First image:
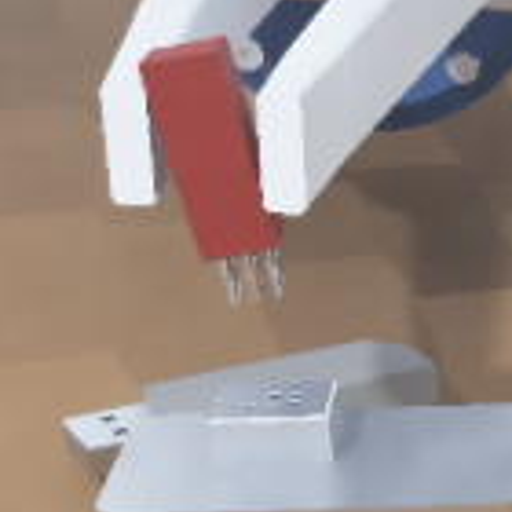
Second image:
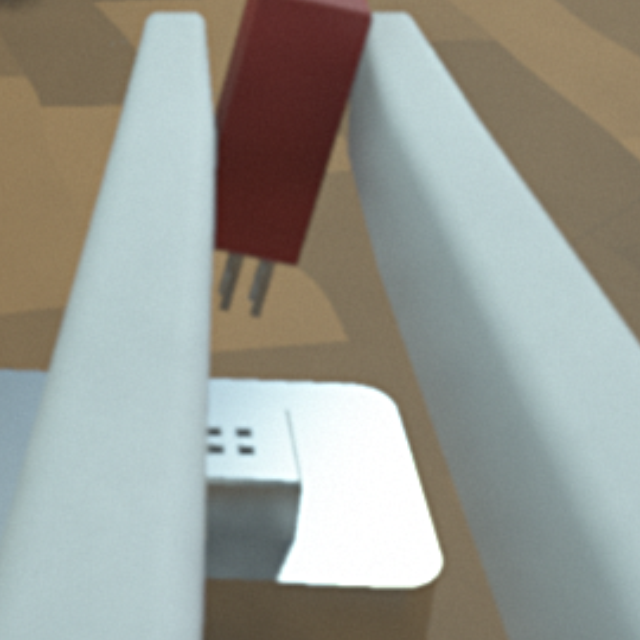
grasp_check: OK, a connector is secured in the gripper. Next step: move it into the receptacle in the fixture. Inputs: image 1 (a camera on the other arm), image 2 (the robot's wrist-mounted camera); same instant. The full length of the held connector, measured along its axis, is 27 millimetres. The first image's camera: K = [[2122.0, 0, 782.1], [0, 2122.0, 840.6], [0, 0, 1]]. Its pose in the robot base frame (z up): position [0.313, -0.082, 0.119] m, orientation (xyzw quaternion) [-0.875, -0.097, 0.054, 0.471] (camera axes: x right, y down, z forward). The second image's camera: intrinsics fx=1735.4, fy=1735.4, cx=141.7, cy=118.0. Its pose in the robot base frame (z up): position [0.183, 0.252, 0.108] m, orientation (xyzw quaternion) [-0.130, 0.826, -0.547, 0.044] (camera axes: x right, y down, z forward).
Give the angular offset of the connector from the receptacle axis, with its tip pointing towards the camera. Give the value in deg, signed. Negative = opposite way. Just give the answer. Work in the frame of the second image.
1
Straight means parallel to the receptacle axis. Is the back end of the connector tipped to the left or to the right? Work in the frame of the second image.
right
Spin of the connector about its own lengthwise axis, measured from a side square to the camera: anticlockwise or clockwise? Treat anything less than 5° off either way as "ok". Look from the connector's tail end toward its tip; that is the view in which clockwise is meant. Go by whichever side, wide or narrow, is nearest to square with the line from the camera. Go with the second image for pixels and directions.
Anticlockwise
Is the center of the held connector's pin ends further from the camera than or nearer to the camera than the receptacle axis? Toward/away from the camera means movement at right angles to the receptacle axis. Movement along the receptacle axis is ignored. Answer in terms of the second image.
Further
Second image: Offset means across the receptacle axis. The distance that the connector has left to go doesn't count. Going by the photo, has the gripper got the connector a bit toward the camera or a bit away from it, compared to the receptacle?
A bit away from the camera, 0.9 mm.
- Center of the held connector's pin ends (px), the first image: [259, 295]
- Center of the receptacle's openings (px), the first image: [272, 400]
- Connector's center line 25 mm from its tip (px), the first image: [188, 69]
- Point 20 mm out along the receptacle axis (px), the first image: [248, 228]
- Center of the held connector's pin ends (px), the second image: [223, 300]
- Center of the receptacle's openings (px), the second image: [214, 440]
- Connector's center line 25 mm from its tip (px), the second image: [306, 15]
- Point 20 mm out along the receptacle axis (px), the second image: [236, 225]
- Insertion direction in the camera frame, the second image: [-0.07, 0.91, 0.40]
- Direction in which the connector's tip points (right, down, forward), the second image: [-0.23, 0.90, 0.38]
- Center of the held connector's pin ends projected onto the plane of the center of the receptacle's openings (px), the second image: [209, 433]
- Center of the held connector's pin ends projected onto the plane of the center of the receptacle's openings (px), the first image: [275, 403]
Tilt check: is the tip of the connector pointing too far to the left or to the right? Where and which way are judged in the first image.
right
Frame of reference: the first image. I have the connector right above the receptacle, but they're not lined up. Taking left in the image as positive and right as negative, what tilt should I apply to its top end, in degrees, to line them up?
-9°
